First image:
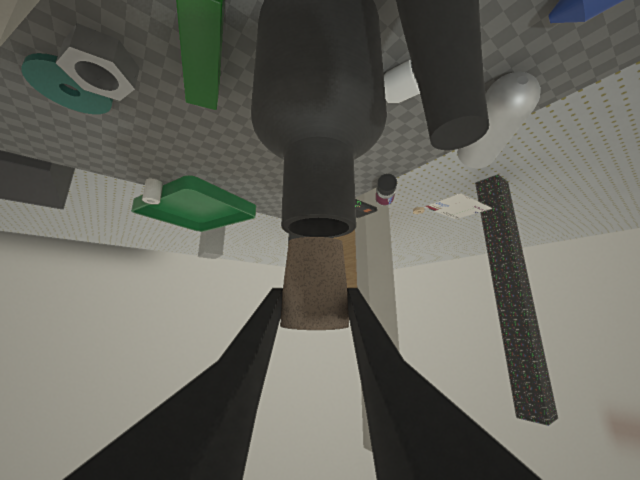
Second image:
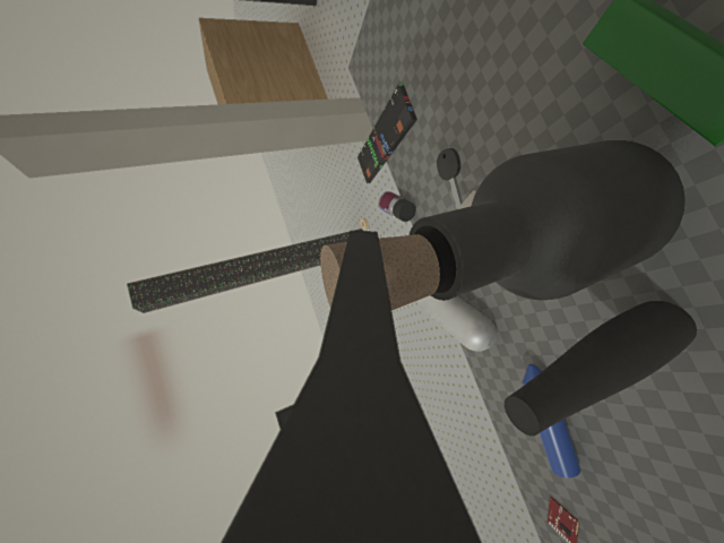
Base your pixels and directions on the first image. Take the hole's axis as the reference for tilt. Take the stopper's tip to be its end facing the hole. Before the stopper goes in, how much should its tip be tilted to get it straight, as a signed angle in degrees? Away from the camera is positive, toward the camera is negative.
+5°
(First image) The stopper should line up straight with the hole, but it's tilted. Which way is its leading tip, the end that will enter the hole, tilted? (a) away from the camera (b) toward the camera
b
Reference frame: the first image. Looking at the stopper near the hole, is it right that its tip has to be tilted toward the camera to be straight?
No
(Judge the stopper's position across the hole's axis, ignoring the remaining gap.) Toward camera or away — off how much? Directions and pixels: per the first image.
2.6 mm toward the camera.
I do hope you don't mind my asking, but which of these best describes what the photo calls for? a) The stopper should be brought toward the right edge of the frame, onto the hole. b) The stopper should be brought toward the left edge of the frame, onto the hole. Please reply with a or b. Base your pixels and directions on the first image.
a
